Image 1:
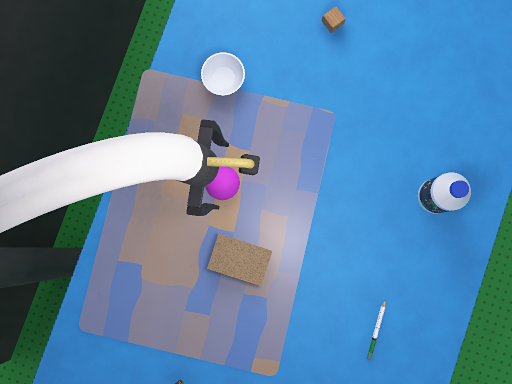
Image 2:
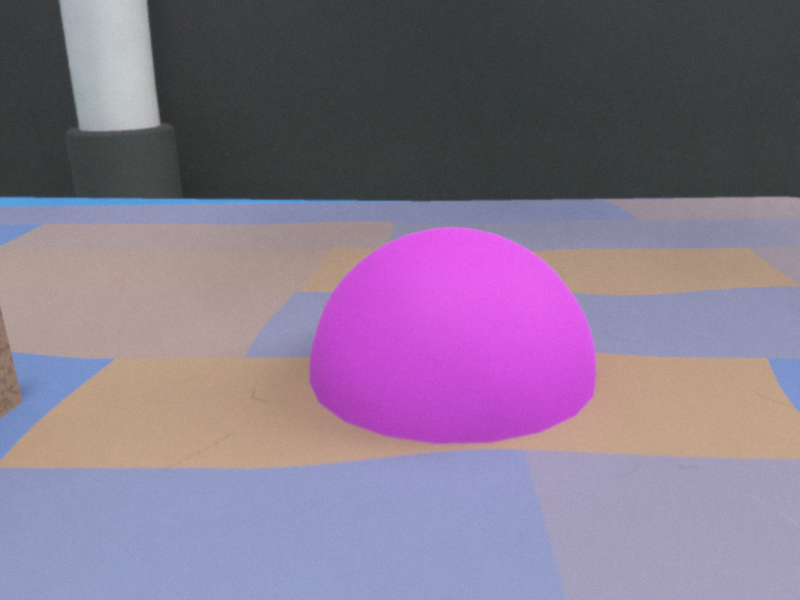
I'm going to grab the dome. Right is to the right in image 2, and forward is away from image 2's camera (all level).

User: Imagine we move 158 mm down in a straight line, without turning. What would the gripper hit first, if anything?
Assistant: The table
